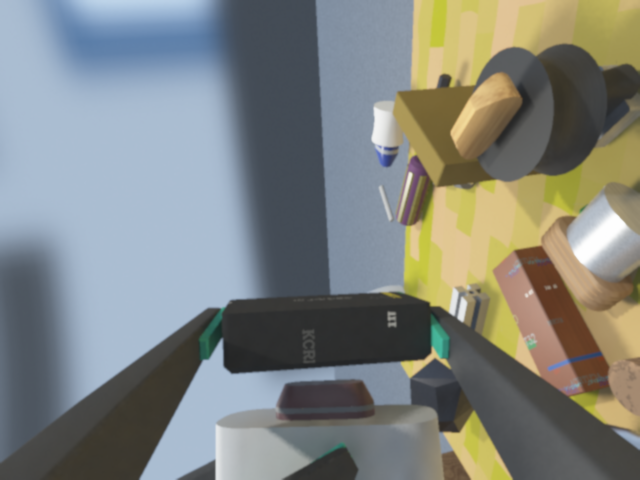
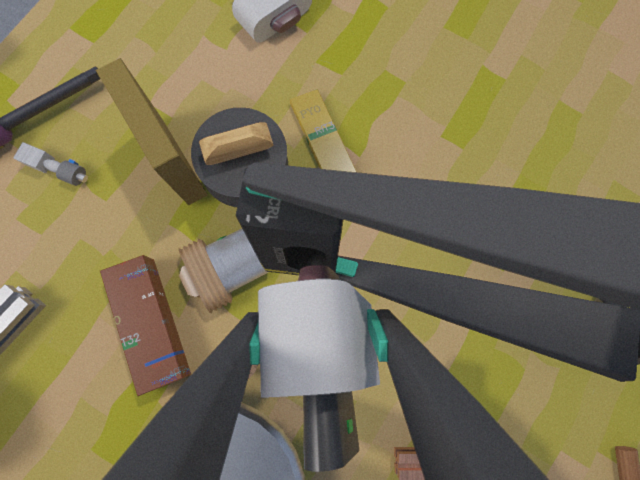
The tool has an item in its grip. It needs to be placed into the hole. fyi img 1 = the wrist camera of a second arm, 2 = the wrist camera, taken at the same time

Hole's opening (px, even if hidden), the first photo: [334, 358]
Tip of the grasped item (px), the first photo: [323, 382]
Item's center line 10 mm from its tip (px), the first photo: [325, 421]
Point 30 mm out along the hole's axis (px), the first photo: [337, 463]
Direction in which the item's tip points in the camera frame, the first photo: [-0.06, -0.98, 0.20]
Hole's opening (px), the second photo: [305, 260]
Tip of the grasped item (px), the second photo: [320, 273]
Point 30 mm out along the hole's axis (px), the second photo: [292, 353]
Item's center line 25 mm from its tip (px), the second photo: [326, 355]
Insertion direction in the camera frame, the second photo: [0.12, -0.94, 0.31]
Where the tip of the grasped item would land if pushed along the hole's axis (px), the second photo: [322, 259]
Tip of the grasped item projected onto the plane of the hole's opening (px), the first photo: [322, 364]
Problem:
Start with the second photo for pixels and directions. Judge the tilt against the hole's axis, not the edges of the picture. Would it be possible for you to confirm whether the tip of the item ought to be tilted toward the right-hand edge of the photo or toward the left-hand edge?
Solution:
It ought to be tilted toward the right-hand edge.
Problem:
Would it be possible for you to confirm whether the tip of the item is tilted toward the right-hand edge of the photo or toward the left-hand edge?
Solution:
It is tilted toward the left-hand edge.
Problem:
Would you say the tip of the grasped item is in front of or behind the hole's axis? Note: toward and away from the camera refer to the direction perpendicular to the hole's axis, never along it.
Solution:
In front
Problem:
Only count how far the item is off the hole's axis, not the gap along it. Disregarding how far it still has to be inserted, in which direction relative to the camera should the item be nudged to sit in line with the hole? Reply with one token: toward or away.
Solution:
away
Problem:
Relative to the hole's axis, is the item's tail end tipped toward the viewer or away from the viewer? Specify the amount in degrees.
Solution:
1° toward
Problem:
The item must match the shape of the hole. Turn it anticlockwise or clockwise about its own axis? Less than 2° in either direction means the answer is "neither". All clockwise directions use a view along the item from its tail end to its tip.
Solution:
Clockwise
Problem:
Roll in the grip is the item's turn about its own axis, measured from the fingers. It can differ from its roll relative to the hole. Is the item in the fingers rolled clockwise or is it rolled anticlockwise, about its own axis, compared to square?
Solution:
Anticlockwise
